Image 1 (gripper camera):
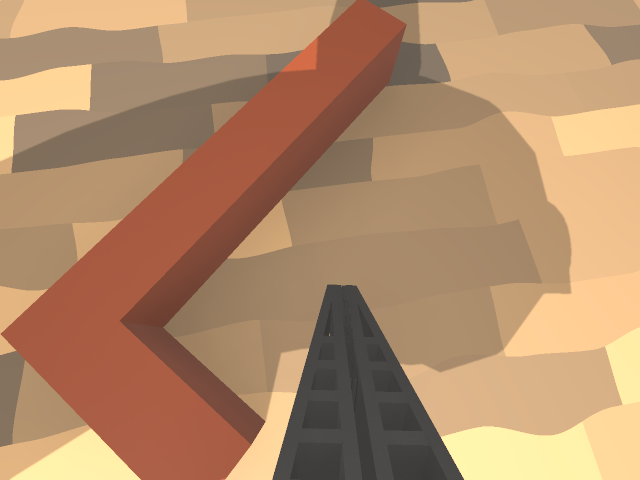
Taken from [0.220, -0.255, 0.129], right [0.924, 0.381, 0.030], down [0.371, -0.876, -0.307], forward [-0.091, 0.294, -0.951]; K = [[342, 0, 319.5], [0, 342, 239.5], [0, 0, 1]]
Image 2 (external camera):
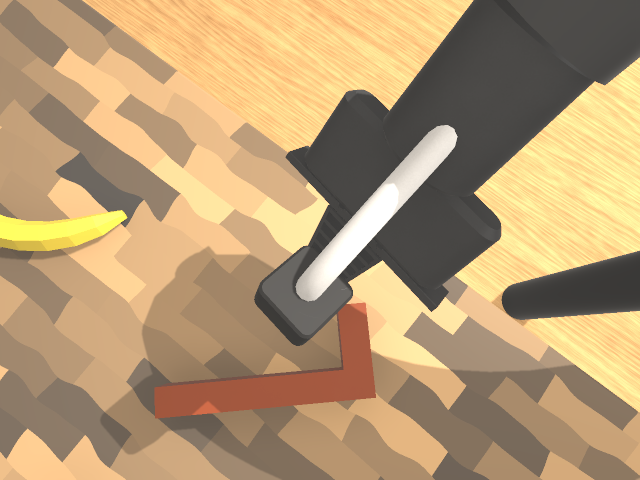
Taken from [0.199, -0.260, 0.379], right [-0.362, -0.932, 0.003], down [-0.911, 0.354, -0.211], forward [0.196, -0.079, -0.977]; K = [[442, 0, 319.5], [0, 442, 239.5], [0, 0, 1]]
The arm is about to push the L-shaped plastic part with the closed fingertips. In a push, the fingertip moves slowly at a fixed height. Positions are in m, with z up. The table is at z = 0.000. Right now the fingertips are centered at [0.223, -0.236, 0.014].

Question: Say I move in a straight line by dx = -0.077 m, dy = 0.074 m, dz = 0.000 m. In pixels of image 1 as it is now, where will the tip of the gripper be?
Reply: [235, 64]

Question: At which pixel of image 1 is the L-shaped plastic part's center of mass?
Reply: [232, 219]

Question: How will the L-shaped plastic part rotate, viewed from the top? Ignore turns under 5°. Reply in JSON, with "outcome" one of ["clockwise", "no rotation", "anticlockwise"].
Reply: {"outcome": "anticlockwise"}

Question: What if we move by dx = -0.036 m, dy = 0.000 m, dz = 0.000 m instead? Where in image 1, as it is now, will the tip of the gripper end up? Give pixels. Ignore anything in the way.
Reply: [243, 257]

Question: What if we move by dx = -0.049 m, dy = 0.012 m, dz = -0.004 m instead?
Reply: [230, 218]
